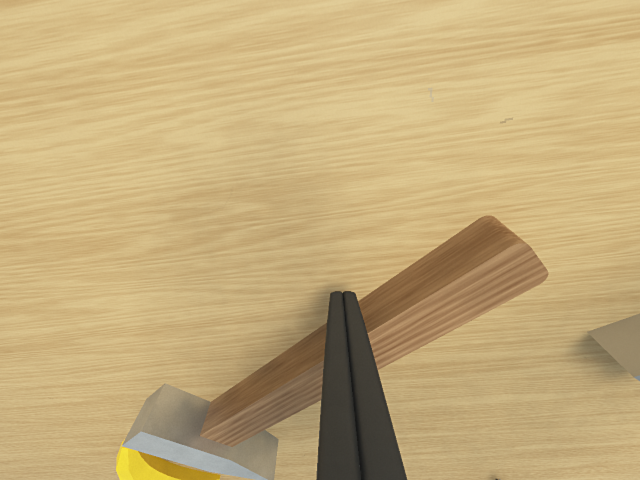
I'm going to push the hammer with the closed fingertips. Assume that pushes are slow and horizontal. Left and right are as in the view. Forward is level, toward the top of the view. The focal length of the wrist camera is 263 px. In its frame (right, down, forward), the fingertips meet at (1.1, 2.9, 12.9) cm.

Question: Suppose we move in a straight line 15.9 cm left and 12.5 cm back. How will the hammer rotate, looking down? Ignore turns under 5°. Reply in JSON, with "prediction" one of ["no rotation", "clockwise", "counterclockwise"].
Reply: {"prediction": "counterclockwise"}
